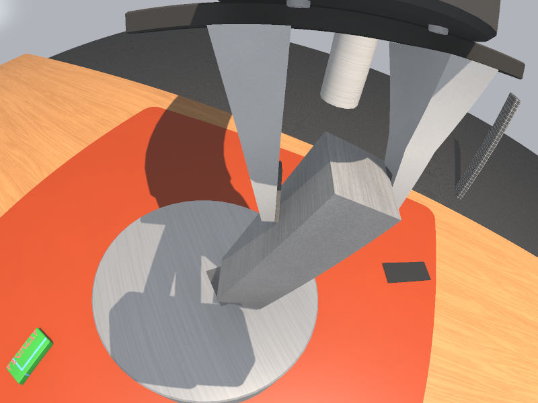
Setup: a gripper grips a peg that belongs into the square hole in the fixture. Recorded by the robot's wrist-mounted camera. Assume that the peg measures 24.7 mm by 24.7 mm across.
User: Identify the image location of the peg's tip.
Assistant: [240, 284]

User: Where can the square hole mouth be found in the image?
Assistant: [232, 281]

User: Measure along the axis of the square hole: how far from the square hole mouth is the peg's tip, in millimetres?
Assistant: 10.5 mm

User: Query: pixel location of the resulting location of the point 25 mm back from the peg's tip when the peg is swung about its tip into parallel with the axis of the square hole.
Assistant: [243, 260]

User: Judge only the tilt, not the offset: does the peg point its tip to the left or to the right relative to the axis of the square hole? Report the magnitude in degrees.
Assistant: Left, 18.0 degrees

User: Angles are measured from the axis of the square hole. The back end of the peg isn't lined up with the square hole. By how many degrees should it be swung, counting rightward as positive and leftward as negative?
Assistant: -18.0°

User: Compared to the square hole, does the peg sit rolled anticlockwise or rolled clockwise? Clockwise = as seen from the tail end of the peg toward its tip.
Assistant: Clockwise

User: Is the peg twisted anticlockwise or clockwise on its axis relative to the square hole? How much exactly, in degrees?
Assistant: Clockwise, 27.6 degrees

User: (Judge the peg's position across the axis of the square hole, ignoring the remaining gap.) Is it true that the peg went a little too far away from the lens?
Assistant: No

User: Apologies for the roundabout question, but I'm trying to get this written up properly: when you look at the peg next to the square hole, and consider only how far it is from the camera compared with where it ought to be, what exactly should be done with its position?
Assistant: Move it farther from the camera

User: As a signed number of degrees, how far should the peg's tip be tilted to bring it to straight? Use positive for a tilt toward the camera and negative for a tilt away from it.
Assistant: +6.9°

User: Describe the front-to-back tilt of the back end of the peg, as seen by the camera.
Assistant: Leaning toward the camera
